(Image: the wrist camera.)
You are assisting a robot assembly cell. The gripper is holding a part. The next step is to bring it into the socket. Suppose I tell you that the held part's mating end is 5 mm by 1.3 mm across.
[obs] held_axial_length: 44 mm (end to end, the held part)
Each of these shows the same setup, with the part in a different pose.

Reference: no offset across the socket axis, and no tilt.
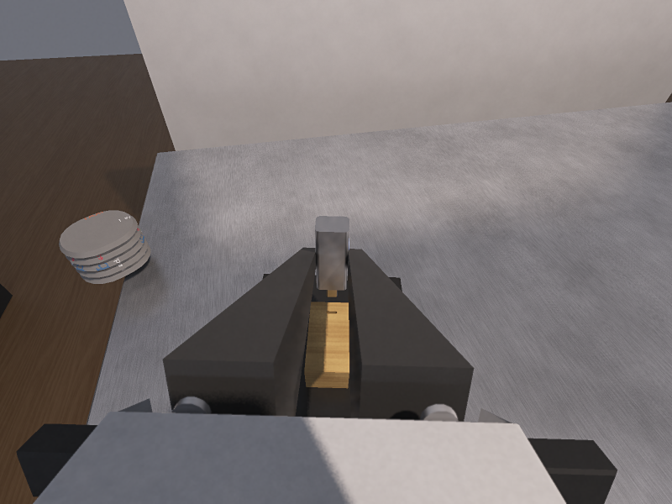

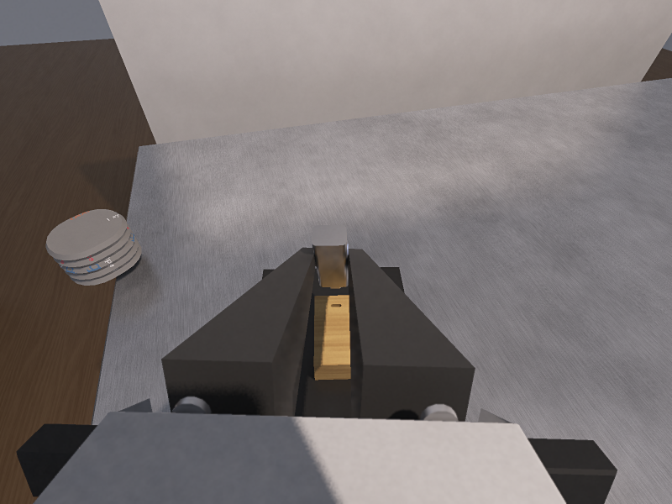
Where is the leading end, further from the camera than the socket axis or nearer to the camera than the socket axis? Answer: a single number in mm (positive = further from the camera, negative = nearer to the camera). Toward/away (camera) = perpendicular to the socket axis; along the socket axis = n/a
2
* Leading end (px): [335, 287]
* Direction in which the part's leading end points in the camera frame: [0.05, 0.53, 0.84]

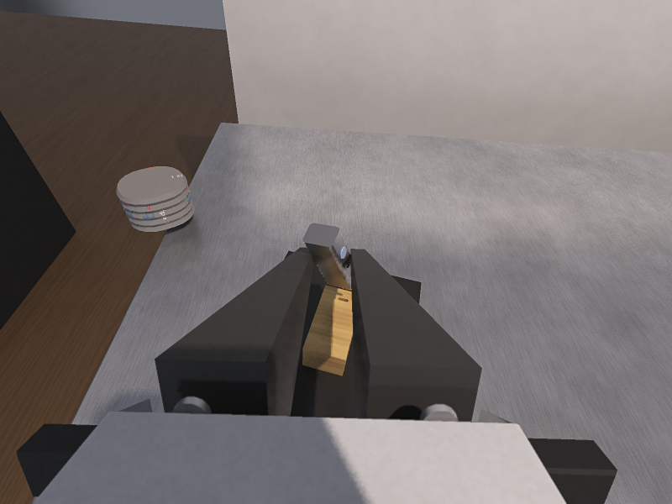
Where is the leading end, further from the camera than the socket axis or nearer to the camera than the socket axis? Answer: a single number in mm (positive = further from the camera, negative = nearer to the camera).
0
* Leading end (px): [347, 288]
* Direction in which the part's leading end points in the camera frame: [0.25, 0.54, 0.80]

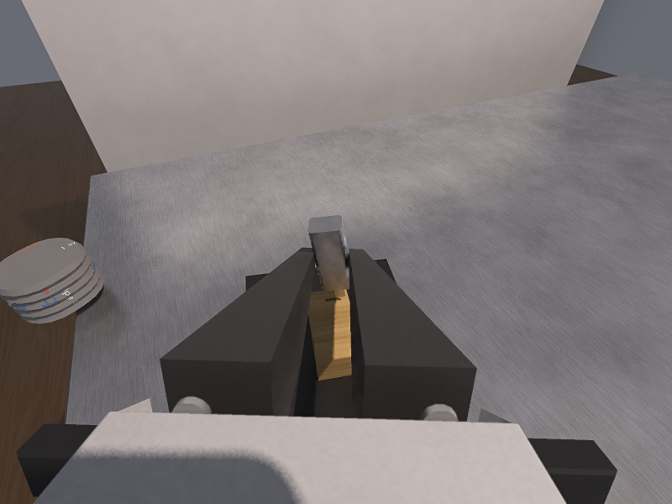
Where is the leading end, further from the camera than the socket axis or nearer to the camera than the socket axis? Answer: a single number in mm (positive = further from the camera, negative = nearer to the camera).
-1
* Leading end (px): [339, 295]
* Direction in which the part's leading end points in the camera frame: [0.14, 0.71, 0.69]
